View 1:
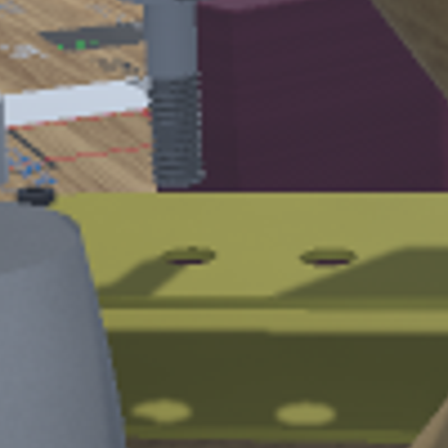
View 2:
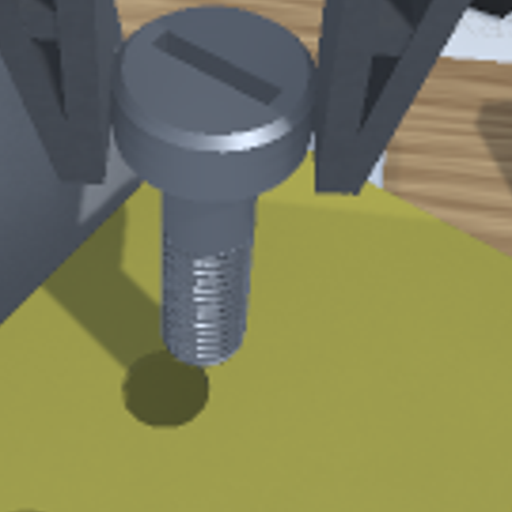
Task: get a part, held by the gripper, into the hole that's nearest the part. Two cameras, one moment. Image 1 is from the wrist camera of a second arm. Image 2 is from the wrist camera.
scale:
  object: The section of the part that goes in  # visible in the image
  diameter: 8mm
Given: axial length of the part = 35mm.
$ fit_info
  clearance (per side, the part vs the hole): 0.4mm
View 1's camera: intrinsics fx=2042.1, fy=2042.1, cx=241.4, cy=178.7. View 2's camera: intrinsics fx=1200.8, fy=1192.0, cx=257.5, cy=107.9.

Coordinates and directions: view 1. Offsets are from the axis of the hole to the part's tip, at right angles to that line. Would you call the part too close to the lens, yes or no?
No
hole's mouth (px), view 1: [188, 256]
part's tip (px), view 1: [178, 180]
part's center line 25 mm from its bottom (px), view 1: [169, 18]
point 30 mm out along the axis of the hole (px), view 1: [178, 62]
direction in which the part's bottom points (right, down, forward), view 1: [0.04, 0.96, 0.27]
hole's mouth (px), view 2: [165, 388]
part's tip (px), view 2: [203, 332]
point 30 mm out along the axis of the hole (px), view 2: [166, 198]
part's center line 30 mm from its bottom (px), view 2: [213, 112]
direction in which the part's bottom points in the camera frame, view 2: [-0.06, 0.69, 0.72]
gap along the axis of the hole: 11.0 mm
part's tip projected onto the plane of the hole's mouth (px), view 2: [200, 393]
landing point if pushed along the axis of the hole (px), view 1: [181, 249]

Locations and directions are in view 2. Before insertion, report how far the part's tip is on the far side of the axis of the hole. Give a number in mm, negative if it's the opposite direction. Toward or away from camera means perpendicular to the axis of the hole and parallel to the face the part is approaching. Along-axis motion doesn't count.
-0.5
